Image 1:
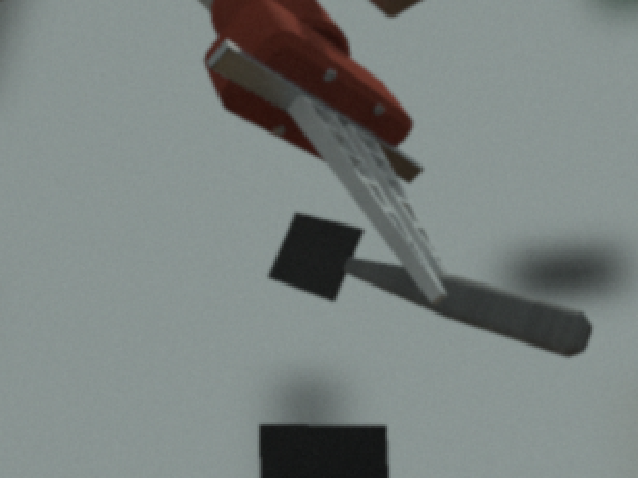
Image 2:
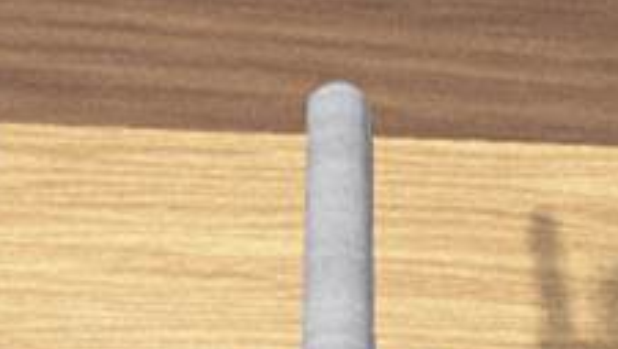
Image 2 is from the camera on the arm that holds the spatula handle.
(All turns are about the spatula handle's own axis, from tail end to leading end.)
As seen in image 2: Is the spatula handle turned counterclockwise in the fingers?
yes
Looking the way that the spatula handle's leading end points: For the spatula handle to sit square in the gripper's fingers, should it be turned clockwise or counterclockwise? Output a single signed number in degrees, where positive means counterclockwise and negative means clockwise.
-6.9
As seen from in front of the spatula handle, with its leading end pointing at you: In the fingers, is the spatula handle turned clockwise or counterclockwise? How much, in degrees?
clockwise, 6.9 degrees
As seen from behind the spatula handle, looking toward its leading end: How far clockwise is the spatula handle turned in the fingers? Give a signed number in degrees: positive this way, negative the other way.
-6.9
